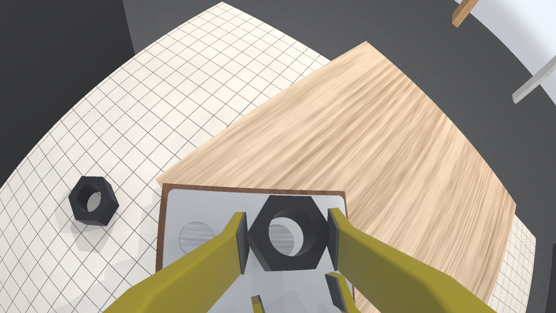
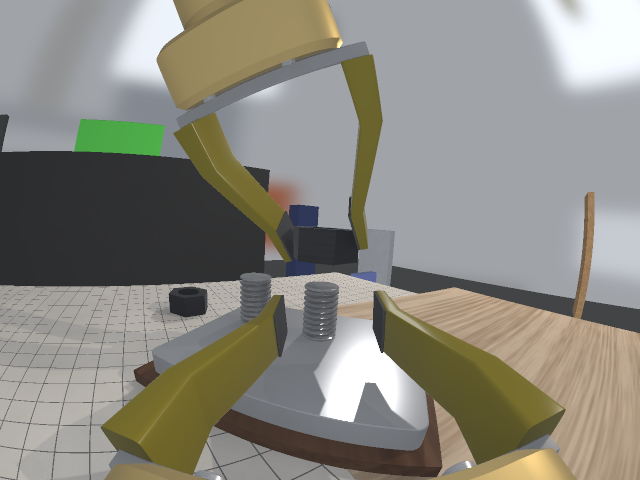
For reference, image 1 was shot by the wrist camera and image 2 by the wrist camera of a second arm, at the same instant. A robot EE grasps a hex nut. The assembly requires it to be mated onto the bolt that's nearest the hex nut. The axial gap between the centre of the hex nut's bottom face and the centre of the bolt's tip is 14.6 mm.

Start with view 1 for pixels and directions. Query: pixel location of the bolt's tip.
(276, 241)
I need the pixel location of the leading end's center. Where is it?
(283, 237)
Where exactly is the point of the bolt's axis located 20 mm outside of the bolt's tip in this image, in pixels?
(285, 236)
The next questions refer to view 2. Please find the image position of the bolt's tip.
(322, 285)
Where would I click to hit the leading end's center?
(323, 259)
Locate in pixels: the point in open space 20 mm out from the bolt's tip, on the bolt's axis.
(324, 249)
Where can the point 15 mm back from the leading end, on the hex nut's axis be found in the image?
(325, 231)
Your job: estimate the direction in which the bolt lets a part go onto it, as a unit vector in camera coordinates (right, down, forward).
[-0.06, 1.00, 0.07]
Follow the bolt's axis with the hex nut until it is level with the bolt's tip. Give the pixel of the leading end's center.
(322, 285)
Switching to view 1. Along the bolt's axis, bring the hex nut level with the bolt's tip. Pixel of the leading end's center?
(276, 241)
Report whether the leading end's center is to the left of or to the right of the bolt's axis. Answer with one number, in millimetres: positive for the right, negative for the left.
0.0
